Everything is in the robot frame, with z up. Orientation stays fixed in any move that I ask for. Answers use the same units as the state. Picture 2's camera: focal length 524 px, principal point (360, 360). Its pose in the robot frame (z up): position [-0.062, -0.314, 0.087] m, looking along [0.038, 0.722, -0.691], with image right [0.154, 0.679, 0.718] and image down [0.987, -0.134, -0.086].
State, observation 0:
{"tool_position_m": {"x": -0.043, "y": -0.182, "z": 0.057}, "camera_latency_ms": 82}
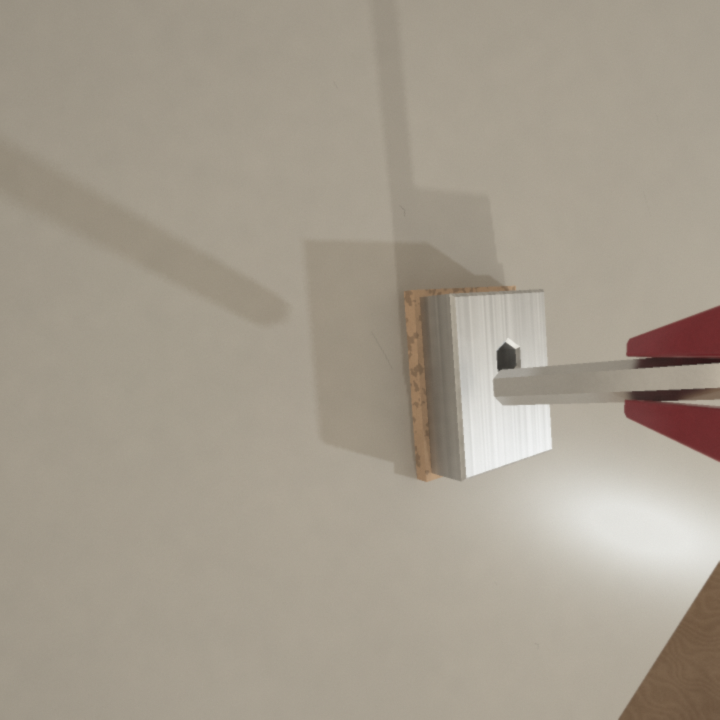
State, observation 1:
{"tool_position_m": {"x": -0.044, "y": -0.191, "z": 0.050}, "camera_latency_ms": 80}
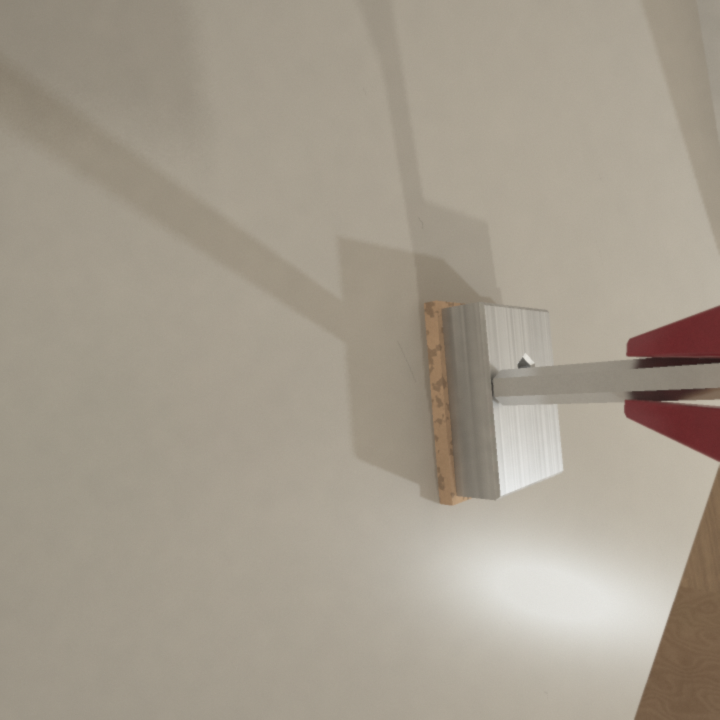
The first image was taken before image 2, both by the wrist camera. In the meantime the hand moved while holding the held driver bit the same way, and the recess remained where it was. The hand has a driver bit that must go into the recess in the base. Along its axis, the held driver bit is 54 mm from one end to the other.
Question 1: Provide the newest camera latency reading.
80 ms
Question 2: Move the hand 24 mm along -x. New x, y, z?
{"x": -0.068, "y": -0.191, "z": 0.050}
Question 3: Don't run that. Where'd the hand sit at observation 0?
{"x": -0.043, "y": -0.182, "z": 0.057}
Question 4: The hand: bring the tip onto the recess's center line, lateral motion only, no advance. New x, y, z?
{"x": -0.045, "y": -0.174, "z": 0.050}
